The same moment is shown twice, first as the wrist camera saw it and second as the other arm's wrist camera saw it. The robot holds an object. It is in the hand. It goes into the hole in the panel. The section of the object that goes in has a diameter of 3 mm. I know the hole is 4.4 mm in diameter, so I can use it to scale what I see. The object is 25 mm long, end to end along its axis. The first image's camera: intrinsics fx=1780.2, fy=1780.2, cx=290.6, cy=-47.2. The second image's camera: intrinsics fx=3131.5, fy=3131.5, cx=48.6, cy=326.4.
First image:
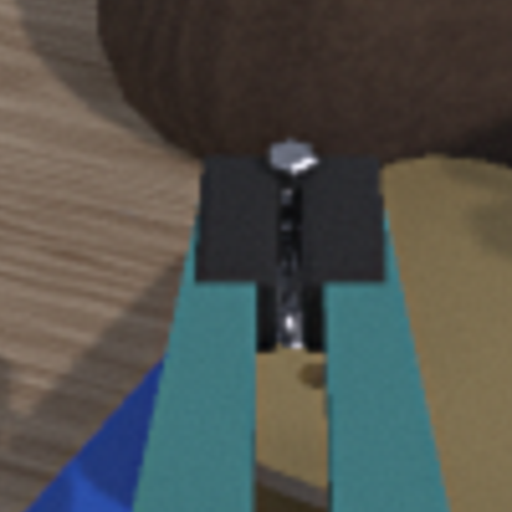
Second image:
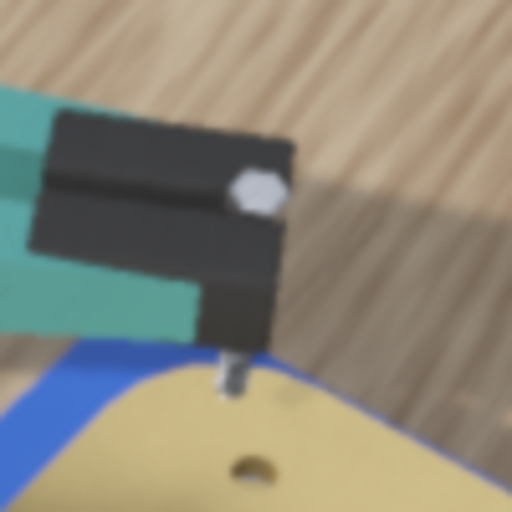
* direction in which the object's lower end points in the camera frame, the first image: [0.00, 0.88, 0.47]
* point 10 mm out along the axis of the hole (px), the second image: (265, 400)
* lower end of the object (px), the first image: (291, 341)
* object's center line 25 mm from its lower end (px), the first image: (291, 154)
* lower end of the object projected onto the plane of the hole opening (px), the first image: (291, 394)

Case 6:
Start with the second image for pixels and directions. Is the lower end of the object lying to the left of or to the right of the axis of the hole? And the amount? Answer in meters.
left, 0.0032 m

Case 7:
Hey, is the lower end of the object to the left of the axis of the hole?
yes
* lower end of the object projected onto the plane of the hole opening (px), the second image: (223, 444)
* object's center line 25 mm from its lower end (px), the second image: (260, 190)

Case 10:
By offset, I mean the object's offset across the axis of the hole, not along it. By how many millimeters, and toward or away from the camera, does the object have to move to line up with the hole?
2.9 mm toward the camera.

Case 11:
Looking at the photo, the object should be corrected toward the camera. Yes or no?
Yes
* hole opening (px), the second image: (254, 473)
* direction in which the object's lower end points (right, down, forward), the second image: [-0.05, 0.69, 0.72]
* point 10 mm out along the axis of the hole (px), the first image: (317, 306)
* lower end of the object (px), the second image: (231, 388)
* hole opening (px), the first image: (317, 375)

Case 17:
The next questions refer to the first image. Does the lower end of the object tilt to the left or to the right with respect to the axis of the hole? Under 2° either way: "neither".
neither
